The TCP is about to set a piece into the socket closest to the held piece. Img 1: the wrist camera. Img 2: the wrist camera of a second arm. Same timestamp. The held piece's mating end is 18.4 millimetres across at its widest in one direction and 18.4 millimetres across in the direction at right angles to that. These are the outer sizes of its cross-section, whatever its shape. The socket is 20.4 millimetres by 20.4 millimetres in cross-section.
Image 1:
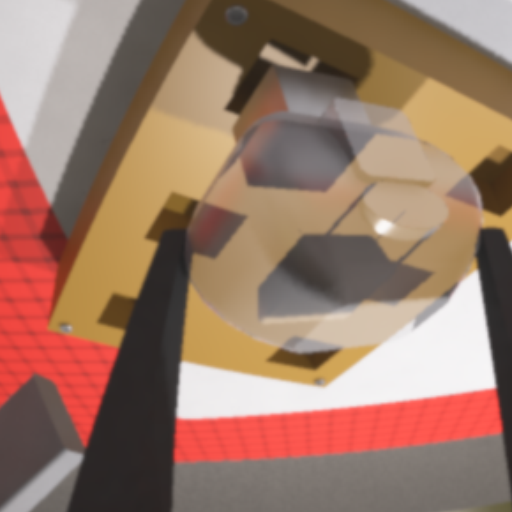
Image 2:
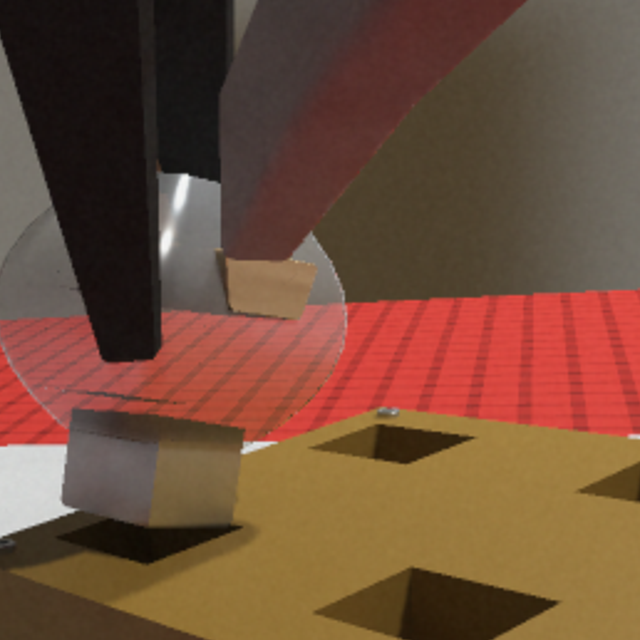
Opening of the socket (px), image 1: (290, 94)
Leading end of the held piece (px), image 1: (290, 101)
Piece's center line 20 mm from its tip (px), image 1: (318, 181)
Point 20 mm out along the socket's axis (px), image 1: (293, 165)
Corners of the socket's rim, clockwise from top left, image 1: (271, 38), (359, 78), (307, 142), (223, 109)
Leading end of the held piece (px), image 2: (145, 516)
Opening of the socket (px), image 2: (147, 532)
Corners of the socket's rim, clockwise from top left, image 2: (53, 537), (148, 504), (244, 527), (146, 565)
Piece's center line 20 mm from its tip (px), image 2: (162, 385)
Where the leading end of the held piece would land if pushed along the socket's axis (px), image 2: (146, 532)
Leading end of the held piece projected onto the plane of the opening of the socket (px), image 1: (289, 93)
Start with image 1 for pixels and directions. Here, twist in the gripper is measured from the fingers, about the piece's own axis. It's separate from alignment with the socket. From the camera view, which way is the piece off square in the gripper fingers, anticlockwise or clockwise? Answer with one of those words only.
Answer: clockwise
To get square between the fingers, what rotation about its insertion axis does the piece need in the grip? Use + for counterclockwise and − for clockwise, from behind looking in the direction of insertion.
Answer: 32°
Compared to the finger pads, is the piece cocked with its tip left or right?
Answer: Left
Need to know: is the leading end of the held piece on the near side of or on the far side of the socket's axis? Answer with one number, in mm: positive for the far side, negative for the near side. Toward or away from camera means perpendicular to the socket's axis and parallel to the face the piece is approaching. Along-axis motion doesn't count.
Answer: -0.2
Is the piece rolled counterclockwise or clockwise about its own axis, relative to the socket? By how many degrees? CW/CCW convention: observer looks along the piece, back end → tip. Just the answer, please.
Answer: 2° counterclockwise
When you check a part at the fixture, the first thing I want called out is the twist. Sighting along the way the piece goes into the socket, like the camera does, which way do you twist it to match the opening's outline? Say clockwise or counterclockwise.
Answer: clockwise
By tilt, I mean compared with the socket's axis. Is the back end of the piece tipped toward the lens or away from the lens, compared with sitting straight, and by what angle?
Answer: Away from the lens, 9°
